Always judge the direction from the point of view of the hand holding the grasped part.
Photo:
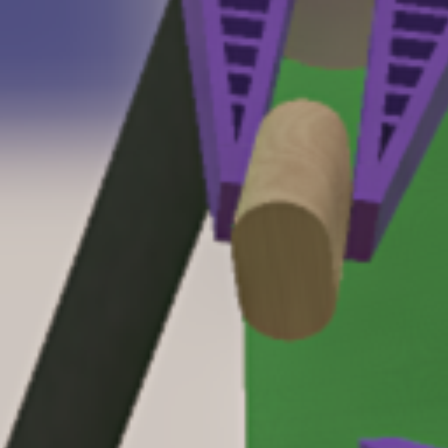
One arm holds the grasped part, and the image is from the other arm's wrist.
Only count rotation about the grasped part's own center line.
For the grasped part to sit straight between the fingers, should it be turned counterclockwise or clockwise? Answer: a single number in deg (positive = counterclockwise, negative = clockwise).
14
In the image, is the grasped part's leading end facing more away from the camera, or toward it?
toward
